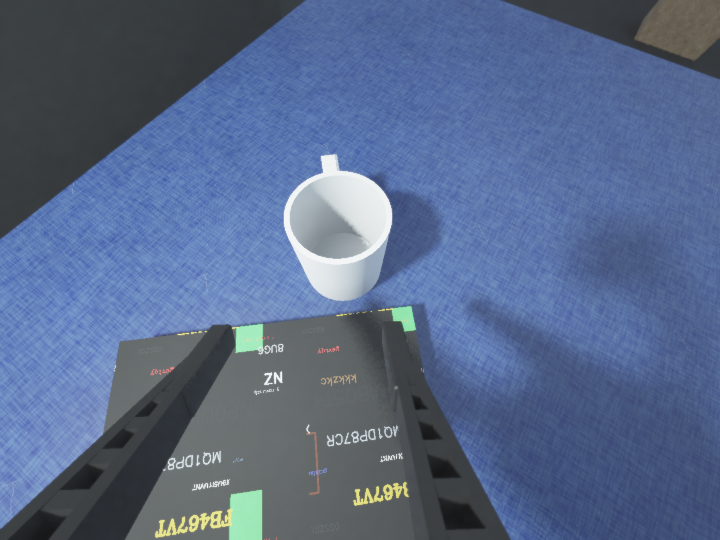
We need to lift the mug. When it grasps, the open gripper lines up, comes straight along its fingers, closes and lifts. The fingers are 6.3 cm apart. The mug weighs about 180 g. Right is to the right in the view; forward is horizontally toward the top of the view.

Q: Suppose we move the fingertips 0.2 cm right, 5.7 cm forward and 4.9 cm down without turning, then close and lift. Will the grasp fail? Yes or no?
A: Yes

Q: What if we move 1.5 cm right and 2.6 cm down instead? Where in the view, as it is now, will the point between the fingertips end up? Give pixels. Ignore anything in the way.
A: (345, 341)

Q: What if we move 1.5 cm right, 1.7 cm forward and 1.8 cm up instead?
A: (342, 283)
